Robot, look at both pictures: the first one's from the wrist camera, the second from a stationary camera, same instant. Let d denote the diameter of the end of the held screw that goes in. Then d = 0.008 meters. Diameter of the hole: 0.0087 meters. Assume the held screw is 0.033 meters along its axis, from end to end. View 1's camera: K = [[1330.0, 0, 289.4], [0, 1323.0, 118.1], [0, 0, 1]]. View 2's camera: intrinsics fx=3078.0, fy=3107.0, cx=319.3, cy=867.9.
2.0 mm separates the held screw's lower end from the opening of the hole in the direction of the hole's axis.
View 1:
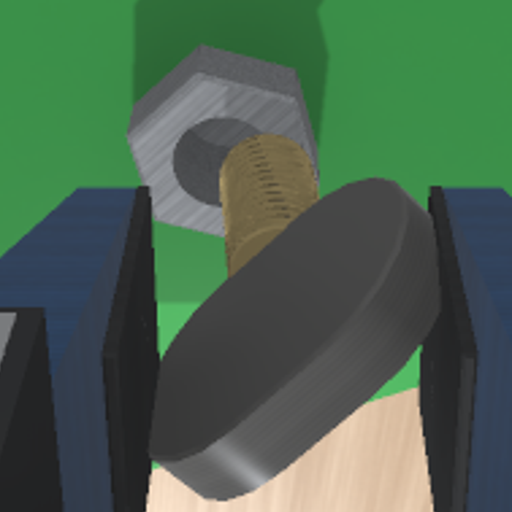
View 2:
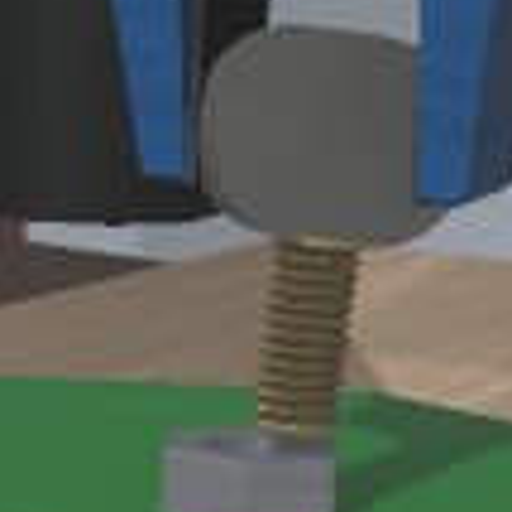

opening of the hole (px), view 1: (223, 162)
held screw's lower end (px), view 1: (266, 174)
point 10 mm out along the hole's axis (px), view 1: (218, 222)
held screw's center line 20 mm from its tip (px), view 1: (285, 298)
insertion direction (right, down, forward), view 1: [-0.01, -0.44, 0.90]
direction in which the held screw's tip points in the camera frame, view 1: [-0.08, -0.39, 0.92]
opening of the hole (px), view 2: (252, 444)
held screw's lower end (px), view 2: (293, 426)
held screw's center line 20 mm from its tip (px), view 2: (326, 192)
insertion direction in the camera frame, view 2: [-0.06, 0.94, 0.33]
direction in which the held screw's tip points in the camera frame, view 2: [-0.14, 0.94, 0.30]
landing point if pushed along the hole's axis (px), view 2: (291, 449)
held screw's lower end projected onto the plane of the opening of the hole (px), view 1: (266, 163)

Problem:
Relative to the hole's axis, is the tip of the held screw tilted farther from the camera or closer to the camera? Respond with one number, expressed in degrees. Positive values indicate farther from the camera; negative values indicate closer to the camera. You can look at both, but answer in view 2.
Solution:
-1.3

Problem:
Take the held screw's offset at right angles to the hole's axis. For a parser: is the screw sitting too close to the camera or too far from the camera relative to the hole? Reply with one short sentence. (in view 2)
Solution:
It is too close to the camera.

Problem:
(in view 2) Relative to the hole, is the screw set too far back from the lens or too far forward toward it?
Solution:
Too far forward toward the lens, 1 mm.

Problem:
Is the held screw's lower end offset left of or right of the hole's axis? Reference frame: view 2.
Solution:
right

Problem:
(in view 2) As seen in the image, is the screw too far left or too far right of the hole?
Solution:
Too far right

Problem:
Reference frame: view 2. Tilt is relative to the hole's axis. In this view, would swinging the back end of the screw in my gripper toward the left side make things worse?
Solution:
No

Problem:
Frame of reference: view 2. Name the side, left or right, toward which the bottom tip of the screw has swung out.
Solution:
left

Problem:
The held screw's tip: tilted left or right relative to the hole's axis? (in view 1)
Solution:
left
